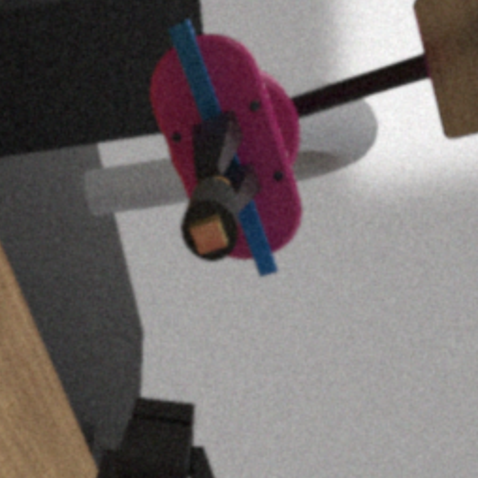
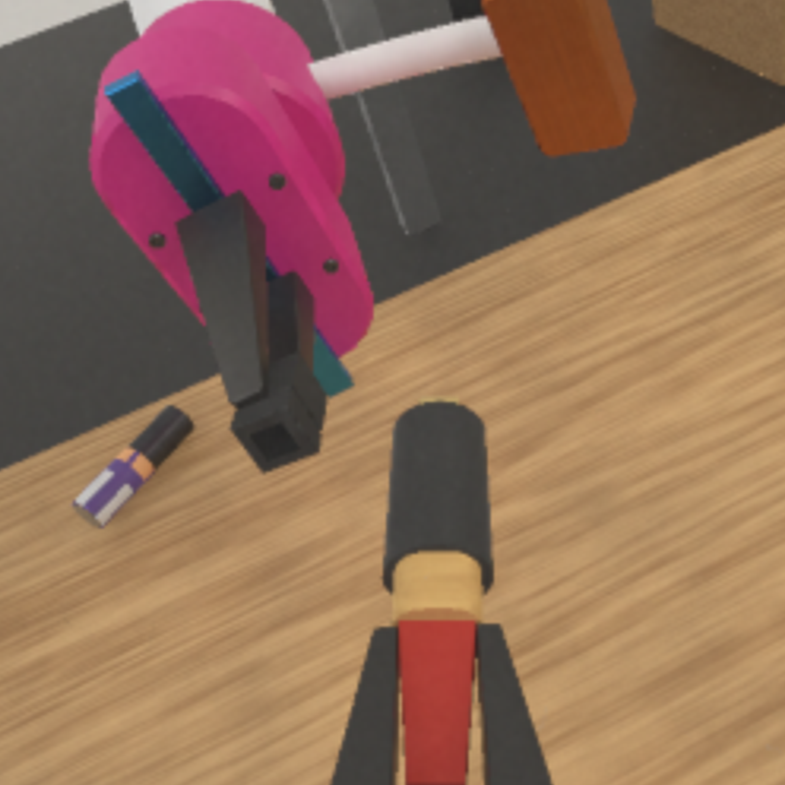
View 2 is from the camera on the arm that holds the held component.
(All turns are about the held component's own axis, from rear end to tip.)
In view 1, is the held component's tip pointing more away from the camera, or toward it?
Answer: toward
